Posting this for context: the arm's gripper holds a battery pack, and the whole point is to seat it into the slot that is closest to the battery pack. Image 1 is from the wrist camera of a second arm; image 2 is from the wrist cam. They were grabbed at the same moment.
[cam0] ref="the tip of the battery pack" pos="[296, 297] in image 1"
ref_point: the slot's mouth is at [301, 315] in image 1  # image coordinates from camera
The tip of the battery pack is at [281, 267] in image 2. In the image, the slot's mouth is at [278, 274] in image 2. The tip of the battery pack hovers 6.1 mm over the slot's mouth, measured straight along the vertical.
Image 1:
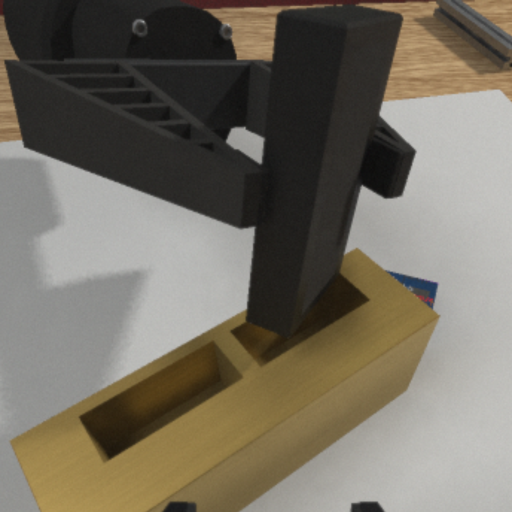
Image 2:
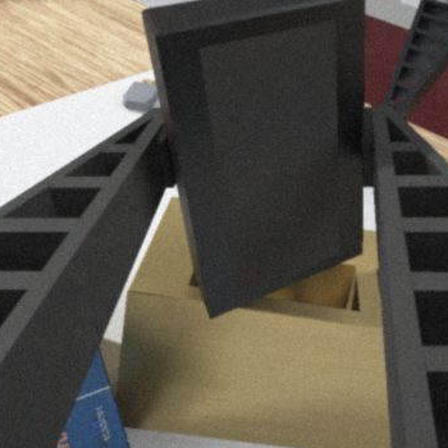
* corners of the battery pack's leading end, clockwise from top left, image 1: [302, 264], [335, 276], [287, 338], [248, 322]
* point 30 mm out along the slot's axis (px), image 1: [305, 251]
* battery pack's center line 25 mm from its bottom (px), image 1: [308, 231]
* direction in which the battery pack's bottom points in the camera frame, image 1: [-0.12, 0.74, 0.67]
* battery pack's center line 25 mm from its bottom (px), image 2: [274, 199]
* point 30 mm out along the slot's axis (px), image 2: [298, 190]
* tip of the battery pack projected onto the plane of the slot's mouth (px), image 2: [277, 283]
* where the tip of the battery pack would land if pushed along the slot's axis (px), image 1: [295, 308]
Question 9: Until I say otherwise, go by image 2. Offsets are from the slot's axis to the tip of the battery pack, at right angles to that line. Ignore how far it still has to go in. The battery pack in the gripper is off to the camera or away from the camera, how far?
To the camera, 3.6 mm.
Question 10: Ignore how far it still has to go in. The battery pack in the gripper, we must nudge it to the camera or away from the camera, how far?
Away from the camera, 3.6 mm.
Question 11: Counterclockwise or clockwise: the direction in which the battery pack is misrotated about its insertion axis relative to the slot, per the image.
counterclockwise
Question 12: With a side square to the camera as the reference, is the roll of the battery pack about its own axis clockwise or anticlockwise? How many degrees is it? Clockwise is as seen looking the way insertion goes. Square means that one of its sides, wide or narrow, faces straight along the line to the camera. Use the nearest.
anticlockwise, 19 degrees
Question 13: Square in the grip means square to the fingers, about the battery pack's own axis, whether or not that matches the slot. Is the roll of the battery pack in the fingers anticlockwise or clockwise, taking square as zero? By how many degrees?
anticlockwise, 29 degrees
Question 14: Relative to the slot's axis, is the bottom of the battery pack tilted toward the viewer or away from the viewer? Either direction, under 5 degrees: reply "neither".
away
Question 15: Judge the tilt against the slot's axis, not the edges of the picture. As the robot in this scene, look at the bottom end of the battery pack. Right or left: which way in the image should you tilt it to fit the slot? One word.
left
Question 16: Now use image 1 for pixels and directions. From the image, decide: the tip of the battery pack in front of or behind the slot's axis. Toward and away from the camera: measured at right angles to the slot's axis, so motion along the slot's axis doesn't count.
behind
